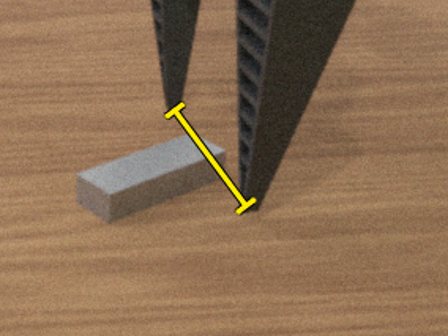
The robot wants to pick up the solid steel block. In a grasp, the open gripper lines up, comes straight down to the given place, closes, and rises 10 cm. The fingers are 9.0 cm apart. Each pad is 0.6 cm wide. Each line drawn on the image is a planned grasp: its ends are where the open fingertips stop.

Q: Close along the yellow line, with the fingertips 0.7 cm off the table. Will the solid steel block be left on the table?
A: Yes
